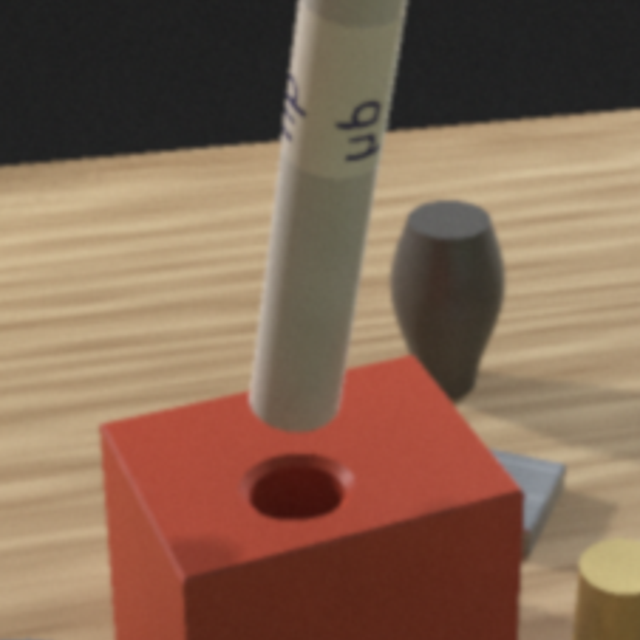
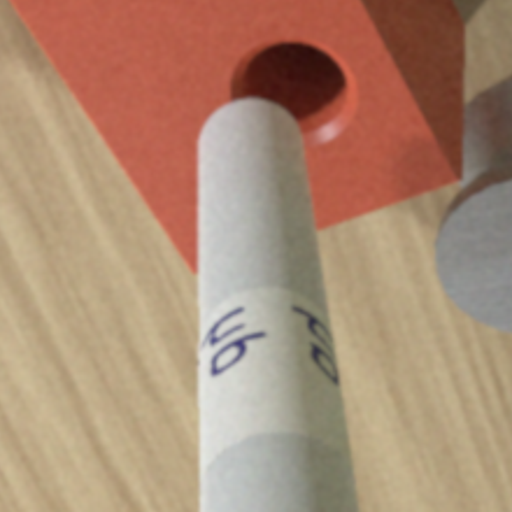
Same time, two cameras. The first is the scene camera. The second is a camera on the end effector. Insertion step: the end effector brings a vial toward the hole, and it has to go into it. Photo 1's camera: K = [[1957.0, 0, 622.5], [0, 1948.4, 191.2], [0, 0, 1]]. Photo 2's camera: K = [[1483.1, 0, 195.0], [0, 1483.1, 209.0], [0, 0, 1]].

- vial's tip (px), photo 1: [294, 404]
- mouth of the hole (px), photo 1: [297, 486]
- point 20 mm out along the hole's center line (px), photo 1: [295, 387]
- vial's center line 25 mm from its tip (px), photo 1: [310, 293]
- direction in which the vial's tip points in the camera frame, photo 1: [-0.20, 0.79, 0.58]
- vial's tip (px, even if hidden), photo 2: [250, 144]
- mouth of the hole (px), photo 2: [293, 93]
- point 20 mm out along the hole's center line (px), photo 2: [279, 166]
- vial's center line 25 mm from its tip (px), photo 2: [256, 224]
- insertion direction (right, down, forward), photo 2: [0.15, -0.58, 0.80]
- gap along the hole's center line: 13.3 mm
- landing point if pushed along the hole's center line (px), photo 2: [261, 97]
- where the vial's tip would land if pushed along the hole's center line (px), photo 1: [295, 469]
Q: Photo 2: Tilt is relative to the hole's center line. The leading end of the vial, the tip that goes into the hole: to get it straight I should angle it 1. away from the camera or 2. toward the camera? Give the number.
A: 2
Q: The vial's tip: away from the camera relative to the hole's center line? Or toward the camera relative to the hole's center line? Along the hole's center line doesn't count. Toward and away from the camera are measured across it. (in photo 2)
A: away
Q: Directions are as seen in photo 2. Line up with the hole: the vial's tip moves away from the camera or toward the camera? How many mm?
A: 1.8 mm toward
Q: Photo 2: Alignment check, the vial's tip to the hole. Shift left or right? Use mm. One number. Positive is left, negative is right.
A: -4.7
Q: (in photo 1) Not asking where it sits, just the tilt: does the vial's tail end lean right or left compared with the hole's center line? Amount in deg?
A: 6.8° right
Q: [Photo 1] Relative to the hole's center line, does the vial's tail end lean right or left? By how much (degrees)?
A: 6.8° right
